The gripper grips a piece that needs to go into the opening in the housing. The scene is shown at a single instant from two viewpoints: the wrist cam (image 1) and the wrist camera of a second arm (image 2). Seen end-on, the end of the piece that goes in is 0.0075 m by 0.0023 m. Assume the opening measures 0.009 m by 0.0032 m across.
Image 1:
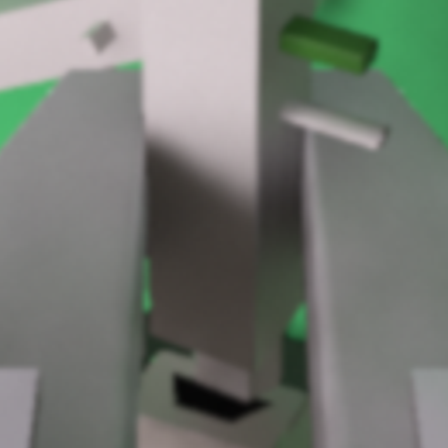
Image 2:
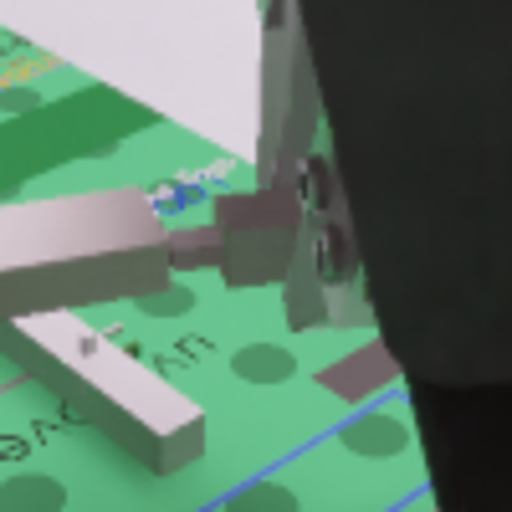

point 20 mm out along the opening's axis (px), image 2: (309, 212)
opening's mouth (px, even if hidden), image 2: (157, 237)
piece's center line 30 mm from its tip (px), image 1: (229, 55)
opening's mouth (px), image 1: (212, 400)
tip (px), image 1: (228, 381)
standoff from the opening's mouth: 1.3 mm
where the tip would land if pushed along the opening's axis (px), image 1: (230, 393)

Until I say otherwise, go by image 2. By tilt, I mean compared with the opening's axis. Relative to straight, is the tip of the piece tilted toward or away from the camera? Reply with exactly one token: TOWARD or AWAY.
AWAY

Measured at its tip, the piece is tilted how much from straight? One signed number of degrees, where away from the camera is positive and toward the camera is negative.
+5°
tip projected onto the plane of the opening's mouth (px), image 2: (159, 249)

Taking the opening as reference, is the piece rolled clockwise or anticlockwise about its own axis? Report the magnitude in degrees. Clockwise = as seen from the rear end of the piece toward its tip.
0°

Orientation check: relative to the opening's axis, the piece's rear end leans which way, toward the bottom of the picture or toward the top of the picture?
down
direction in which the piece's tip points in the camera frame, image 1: [0.00, 0.87, 0.50]
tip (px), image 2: (168, 247)
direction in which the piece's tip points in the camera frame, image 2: [-0.98, 0.13, -0.17]
